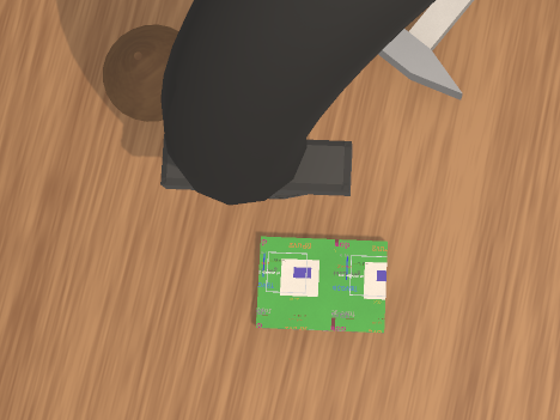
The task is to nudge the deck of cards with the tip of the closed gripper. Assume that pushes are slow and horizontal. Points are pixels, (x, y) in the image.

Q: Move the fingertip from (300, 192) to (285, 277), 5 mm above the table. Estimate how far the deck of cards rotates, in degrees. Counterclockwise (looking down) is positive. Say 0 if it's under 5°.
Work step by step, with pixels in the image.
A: In the image, it goes mostly down.
The center of mass is at (322, 284).
The push's line passes left of the center of mass.
Pushing down, left of the center of mass, turns it counterclockwise.
Answer: 27
